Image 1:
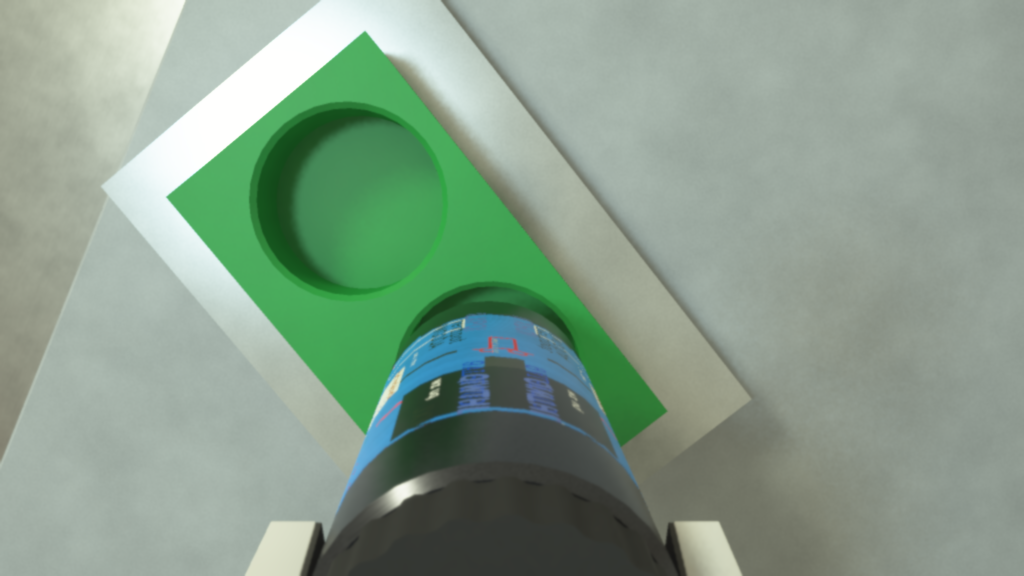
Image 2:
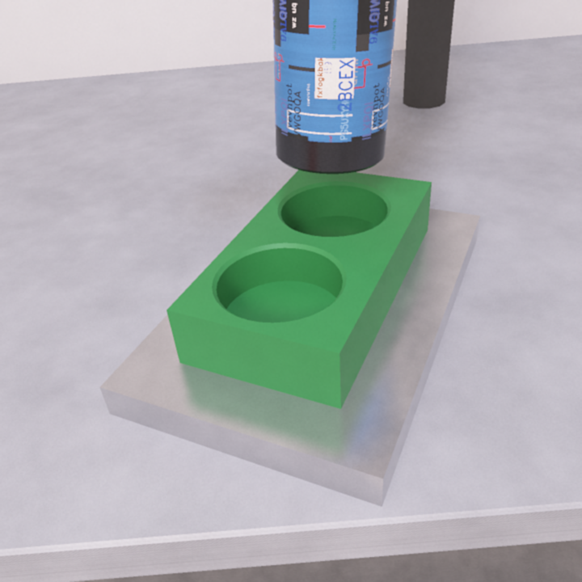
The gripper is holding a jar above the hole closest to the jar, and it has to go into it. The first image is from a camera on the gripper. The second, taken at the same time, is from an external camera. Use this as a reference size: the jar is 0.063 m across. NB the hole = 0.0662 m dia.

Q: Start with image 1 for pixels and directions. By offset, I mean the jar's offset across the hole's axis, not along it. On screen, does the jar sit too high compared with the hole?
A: Yes
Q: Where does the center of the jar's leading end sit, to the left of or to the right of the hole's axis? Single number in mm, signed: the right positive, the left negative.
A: 0.1
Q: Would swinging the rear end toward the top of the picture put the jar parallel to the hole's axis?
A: yes
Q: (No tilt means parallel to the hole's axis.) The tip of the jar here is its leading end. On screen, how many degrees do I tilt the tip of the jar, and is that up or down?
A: 5°, down
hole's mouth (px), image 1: [491, 377]
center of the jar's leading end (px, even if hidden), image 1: [488, 397]
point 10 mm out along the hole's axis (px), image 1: [490, 384]
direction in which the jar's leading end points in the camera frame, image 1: [-0.04, -0.19, 0.98]
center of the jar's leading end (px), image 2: [329, 155]
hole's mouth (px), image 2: [333, 206]
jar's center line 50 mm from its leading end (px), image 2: [332, 65]
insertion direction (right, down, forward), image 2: [0.07, 0.80, 0.60]
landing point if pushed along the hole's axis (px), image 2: [331, 207]
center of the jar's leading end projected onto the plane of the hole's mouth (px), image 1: [491, 373]
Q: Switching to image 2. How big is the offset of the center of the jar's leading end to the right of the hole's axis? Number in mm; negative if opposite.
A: -1.4
